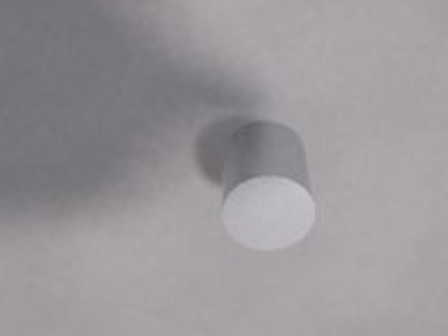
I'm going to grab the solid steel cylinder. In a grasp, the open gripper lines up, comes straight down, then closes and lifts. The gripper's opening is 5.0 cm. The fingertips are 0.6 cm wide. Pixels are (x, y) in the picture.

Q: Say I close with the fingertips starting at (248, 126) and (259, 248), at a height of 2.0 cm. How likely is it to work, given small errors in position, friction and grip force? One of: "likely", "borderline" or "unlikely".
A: likely
